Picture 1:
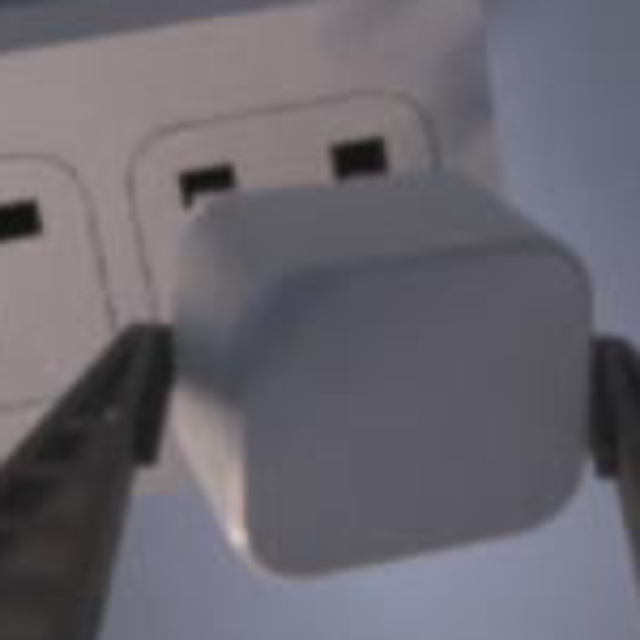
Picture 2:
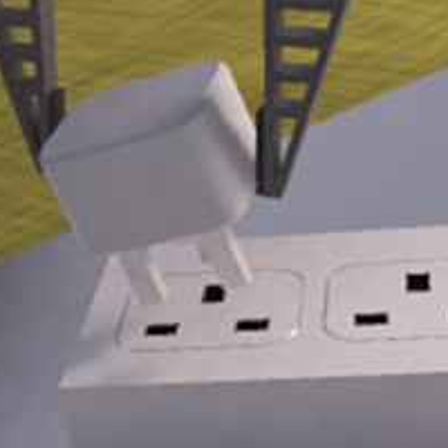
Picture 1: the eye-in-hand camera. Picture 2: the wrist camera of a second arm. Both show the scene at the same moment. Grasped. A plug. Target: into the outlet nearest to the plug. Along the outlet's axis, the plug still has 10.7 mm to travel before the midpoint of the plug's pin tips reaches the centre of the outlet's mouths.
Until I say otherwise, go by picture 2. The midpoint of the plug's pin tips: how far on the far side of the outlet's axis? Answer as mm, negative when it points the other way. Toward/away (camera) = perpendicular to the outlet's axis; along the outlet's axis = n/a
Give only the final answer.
-0.9
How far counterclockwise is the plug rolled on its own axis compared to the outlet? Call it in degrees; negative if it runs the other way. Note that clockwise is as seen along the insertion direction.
-10
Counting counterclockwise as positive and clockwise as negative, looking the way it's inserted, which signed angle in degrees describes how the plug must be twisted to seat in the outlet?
10°
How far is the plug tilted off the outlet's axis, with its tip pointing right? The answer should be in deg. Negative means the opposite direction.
15
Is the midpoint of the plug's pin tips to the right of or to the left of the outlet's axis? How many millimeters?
0.5 mm right
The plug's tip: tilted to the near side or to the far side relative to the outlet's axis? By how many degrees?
0 degrees
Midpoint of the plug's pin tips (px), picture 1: (293, 262)
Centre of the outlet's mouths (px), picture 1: (294, 231)
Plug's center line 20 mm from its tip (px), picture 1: (342, 318)
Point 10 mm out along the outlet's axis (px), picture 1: (299, 264)
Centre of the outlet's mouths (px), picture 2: (210, 308)
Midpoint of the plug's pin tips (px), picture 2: (207, 271)
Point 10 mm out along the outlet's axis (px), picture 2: (205, 272)
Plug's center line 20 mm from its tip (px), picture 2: (175, 202)
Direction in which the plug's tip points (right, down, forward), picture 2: [0.41, 0.84, 0.36]
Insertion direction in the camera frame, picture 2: [0.15, 0.91, 0.38]
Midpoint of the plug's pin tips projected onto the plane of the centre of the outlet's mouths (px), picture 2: (213, 309)
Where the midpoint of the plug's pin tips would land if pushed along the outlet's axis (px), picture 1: (289, 227)
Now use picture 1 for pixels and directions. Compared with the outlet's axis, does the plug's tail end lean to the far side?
No
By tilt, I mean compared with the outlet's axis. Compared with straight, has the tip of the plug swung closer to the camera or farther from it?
farther
